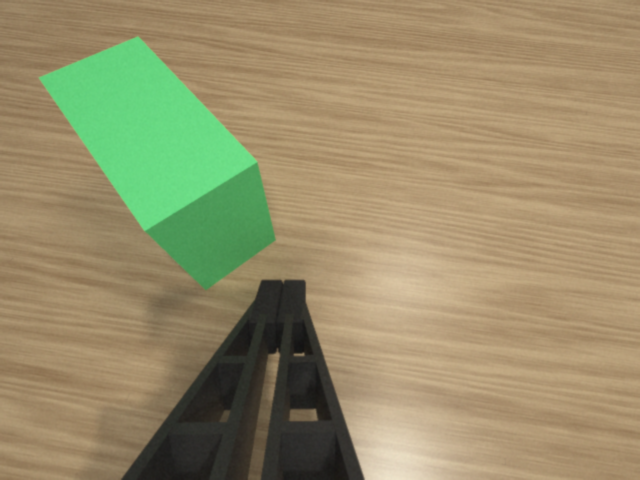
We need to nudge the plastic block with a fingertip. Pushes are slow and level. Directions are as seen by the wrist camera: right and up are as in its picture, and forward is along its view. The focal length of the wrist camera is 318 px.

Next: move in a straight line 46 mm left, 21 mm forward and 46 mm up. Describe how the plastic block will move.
It slides along with almost no turn.

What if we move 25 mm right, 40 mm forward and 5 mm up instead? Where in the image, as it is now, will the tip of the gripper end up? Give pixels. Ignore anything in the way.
[345, 268]

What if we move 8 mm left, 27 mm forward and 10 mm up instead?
[272, 260]

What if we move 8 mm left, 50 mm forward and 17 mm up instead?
[279, 244]

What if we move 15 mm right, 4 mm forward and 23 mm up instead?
[325, 228]

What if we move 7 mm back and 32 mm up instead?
[281, 200]

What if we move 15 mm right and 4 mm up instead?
[326, 283]

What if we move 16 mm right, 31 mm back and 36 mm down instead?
[332, 454]

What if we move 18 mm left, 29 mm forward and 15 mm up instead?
[250, 247]
